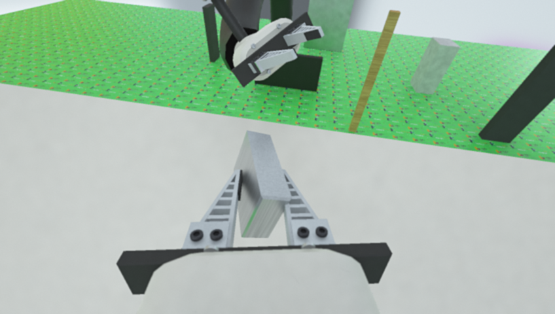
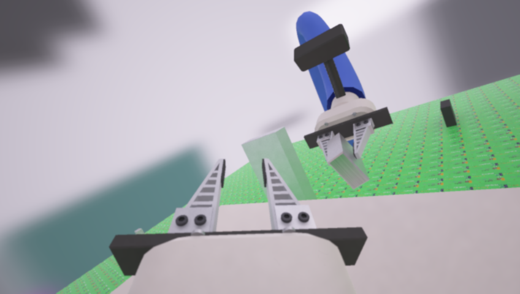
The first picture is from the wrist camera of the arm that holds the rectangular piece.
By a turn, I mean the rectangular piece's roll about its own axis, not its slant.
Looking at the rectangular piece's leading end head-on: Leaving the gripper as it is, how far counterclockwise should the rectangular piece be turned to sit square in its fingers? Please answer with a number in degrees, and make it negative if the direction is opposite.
-18.7
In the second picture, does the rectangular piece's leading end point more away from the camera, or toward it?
Toward
